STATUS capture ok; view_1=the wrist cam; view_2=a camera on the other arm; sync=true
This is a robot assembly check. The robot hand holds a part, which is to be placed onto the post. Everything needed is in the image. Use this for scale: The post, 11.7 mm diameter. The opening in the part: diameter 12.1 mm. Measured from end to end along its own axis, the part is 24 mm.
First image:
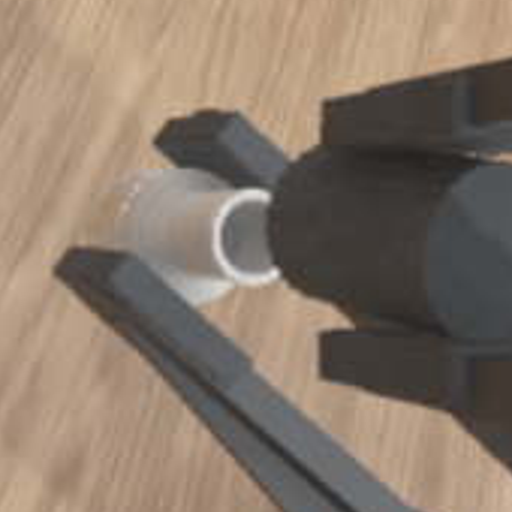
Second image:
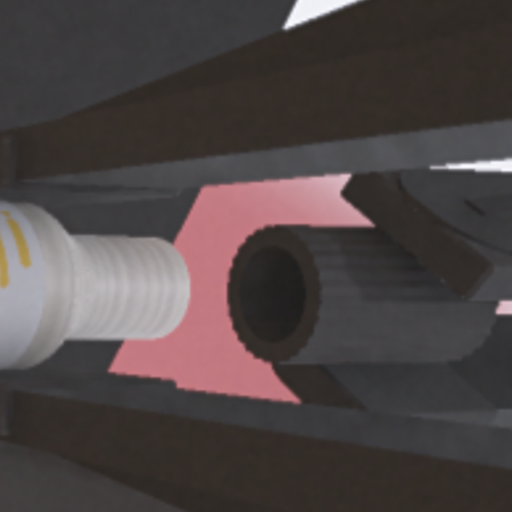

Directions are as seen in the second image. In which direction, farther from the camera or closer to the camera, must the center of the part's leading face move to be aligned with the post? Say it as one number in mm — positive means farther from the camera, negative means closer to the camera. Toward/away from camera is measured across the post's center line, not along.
-2.4
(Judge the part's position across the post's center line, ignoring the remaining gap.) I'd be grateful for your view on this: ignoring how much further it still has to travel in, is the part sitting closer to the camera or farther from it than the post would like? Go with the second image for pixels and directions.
farther
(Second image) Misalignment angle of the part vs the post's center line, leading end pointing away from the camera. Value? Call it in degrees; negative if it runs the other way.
+11
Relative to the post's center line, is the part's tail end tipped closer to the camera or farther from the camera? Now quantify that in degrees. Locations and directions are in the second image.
closer, 11°
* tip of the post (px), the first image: (254, 237)
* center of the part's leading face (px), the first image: (330, 221)
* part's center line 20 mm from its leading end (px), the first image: (461, 247)
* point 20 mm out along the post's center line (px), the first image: (338, 237)
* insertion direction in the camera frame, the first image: [-0.34, -0.01, 0.94]
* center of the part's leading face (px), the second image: (271, 294)
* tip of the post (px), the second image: (152, 288)
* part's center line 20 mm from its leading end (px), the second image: (411, 294)
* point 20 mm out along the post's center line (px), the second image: (281, 291)
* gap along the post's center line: 21.1 mm
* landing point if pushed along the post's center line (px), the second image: (137, 291)
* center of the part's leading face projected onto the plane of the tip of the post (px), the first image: (243, 222)
